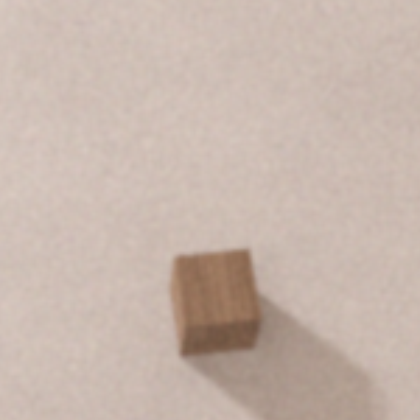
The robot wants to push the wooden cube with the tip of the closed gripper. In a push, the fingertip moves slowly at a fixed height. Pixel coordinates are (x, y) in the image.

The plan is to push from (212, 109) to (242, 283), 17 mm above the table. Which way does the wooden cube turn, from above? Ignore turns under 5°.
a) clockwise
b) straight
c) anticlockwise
a

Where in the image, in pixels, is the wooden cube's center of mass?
(214, 303)

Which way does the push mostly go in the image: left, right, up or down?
down
